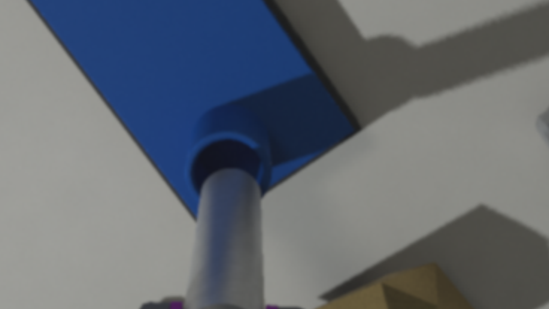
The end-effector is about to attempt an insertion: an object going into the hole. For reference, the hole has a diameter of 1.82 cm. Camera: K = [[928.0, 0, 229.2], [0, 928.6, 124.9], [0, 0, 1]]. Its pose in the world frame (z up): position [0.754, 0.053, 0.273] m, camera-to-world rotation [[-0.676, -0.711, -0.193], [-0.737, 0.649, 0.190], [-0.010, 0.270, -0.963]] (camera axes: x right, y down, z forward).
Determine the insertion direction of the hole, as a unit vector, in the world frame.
[0.00, 0.00, -1.00]
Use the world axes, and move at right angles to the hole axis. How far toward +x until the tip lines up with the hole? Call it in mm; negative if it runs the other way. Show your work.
Move to the right ≈ -0.8 mm, along [-0.70, -0.72, 0.00]
Move away from the viewer ≈ -3.3 mm, along [-0.72, 0.70, 0.00]
x: -0.8 × -0.7 + -3.3 × -0.72 = 2.9 mm
Answer: 2.9
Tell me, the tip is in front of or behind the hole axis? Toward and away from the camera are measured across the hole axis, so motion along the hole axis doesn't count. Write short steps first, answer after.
Tip at [231, 194], hole at [228, 173]
Gap along the axis ≈ 7.0 mm
Pushed straight in, it lands at [231, 185]
Its miss has a component of 11.9 px away from the viewer
Scale that way ≈ 3.63 px/mm
Offset = 11.9 / 3.63 = 3.3 mm
Answer: behind
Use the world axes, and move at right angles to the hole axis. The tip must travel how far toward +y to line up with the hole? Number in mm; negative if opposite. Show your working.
Move to the right ≈ -0.8 mm, along [-0.70, -0.72, 0.00]
Move away from the viewer ≈ -3.3 mm, along [-0.72, 0.70, 0.00]
y: -0.8 × -0.72 + -3.3 × 0.7 = -1.7 mm
Answer: -1.7
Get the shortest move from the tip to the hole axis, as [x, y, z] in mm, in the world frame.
[2.9, -1.7, 0.0]
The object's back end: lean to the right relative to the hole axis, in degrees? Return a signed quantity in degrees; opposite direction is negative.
-1
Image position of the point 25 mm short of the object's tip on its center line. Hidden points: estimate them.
[228, 232]
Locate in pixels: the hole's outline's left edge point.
[193, 172]
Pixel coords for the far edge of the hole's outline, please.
[227, 206]
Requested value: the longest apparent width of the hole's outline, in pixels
70
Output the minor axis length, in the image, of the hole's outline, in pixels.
66
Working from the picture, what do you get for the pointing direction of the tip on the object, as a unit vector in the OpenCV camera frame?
[0.02, -0.27, 0.96]
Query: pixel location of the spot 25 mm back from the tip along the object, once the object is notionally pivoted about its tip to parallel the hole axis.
[230, 231]
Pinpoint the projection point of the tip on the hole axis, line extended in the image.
[228, 182]
